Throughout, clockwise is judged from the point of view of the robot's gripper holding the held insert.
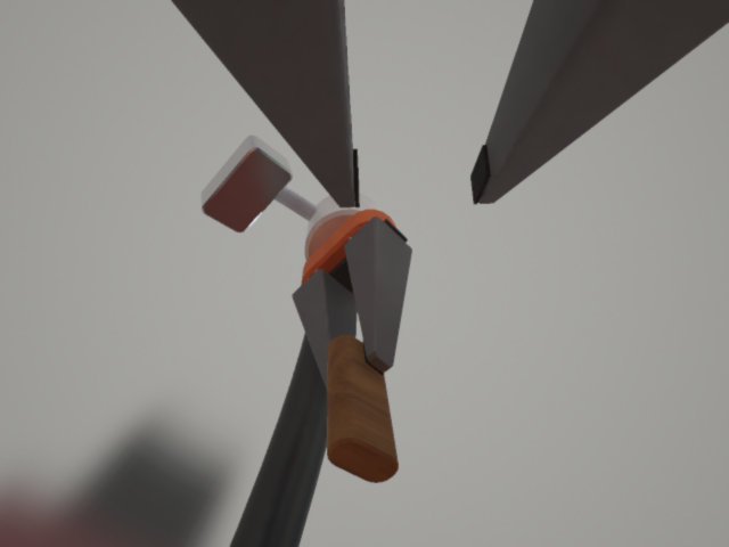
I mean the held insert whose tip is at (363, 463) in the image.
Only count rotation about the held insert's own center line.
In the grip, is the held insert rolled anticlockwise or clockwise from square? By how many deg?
7° clockwise
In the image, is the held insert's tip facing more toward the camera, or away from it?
Toward
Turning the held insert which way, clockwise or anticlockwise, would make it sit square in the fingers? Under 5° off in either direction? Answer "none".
Anticlockwise
